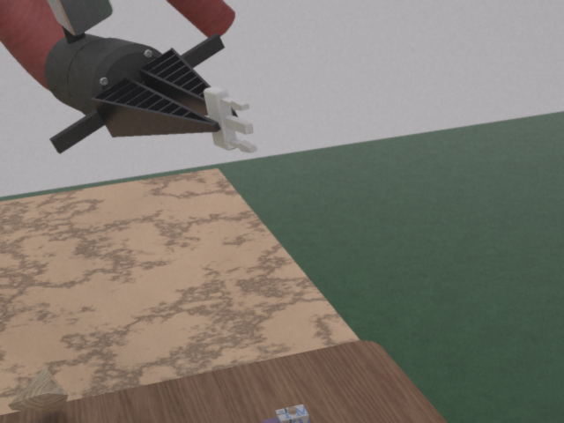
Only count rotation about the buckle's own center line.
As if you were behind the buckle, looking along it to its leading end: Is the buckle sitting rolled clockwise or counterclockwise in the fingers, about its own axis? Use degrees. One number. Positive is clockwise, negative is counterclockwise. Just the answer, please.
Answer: -16

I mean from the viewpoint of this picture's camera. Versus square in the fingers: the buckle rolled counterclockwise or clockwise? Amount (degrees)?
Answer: clockwise, 16°

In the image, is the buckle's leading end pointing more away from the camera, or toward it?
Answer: toward

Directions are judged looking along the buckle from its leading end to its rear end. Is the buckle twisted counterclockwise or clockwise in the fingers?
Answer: clockwise

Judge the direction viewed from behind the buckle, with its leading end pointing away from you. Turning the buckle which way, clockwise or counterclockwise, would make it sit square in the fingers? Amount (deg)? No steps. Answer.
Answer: clockwise, 16°
